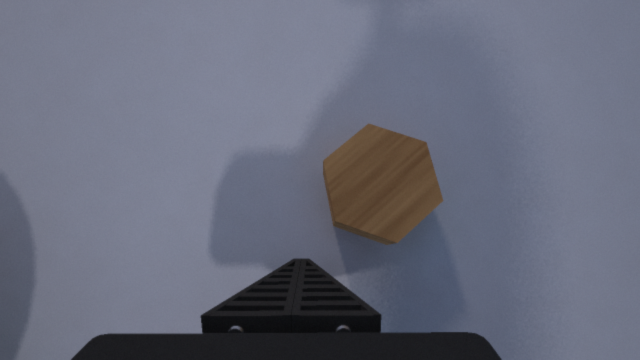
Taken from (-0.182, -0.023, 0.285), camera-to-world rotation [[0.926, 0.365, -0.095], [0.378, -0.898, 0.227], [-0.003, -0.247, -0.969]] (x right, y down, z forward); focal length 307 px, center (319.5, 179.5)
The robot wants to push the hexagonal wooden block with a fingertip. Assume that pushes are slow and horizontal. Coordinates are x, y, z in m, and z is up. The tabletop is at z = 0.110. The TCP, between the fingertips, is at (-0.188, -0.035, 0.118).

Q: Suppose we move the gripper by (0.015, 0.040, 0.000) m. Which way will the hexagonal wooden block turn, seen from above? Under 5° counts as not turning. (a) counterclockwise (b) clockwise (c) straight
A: c
